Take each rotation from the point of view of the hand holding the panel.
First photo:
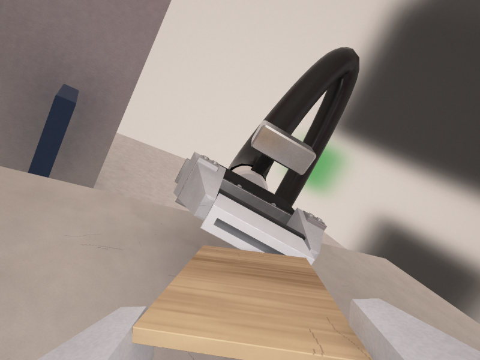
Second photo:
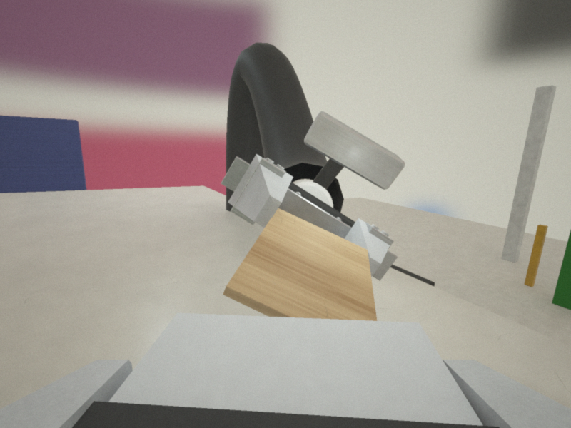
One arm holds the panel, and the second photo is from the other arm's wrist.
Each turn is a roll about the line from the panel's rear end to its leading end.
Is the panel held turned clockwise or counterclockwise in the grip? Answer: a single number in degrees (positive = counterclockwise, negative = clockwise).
-8
